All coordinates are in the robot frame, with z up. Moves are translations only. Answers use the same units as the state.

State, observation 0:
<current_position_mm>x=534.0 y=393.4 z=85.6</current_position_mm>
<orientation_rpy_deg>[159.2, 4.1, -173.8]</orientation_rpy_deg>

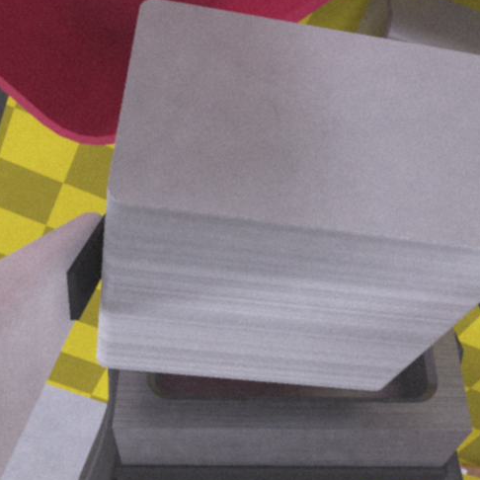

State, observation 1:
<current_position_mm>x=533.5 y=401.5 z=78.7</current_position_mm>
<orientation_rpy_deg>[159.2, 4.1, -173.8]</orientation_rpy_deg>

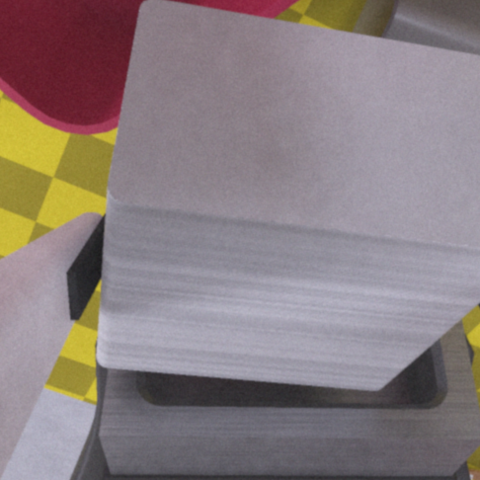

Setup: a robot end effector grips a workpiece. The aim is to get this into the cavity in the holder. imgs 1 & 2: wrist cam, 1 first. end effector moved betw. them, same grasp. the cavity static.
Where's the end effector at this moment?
x=533.5 y=401.5 z=78.7
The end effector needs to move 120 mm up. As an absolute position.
x=533.5 y=401.5 z=198.7
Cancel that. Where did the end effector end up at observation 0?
x=534.0 y=393.4 z=85.6
